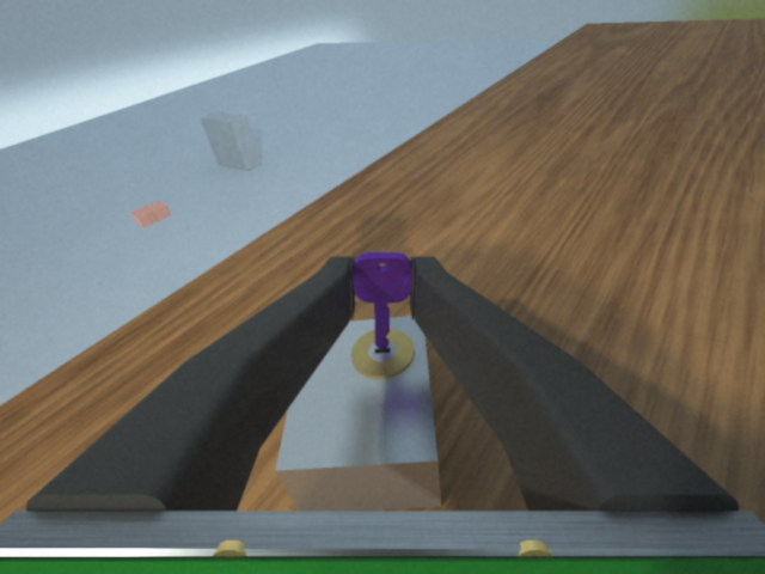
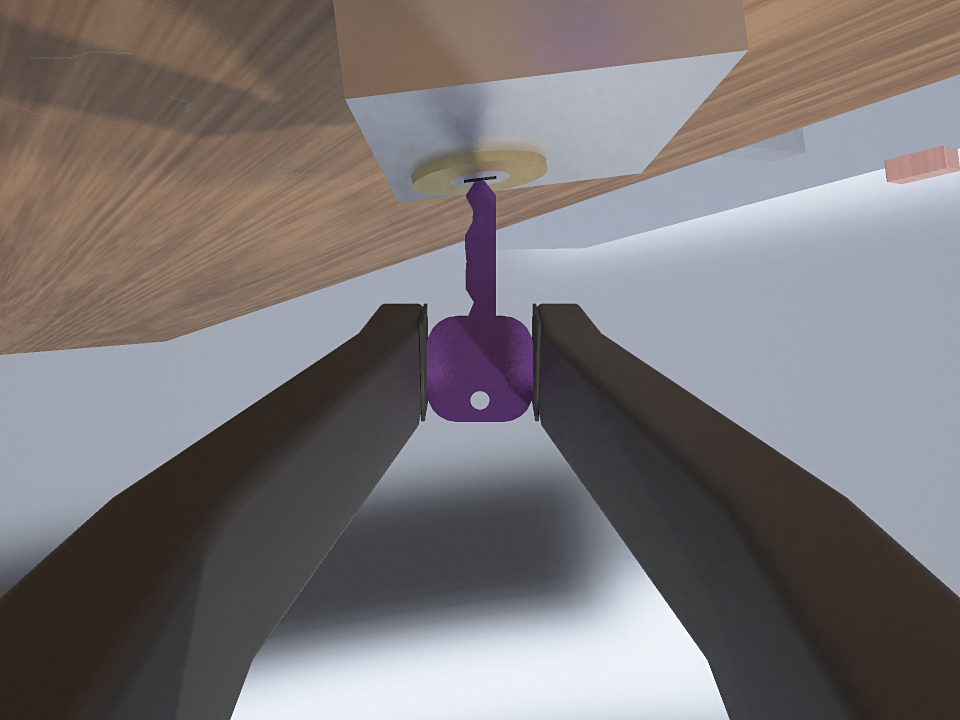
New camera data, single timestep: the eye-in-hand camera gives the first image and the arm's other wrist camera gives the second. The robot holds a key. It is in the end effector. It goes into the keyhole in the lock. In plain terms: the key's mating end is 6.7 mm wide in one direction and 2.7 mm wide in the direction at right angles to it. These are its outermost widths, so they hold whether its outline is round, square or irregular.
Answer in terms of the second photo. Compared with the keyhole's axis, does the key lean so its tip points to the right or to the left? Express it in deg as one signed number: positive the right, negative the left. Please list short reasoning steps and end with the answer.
Tip at (480, 182)
50 mm back along its center line: (480, 418)
If it were straight, that would be at (508, 417)
The difference has a component of 28.6 px to the left
At about 4.73 px/mm, that's 28.6 / 4.73 = 6.0 mm
Its back end leans asin(6.0 / 50) = 7° that way, so its tip points to the right
Answer: 7
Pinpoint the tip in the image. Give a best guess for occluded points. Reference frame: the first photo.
(382, 347)
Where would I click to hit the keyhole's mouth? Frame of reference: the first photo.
(382, 350)
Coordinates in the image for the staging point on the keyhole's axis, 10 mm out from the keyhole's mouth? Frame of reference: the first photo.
(379, 334)
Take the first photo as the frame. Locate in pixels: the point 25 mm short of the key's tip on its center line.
(382, 306)
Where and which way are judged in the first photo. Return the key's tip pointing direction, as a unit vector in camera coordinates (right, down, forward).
[0.00, 0.77, 0.64]
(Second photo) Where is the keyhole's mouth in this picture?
(480, 179)
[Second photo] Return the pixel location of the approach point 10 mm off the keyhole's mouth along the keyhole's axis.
(485, 226)
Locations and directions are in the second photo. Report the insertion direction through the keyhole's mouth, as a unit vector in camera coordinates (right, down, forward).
[-0.12, -0.99, 0.00]
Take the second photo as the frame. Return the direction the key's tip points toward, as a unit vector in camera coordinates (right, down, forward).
[0.00, -1.00, 0.01]
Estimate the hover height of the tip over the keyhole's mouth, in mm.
0.3
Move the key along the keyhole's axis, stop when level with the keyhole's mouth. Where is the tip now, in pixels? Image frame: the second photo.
(479, 181)
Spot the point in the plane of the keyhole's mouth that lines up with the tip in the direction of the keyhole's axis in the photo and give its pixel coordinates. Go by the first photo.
(382, 347)
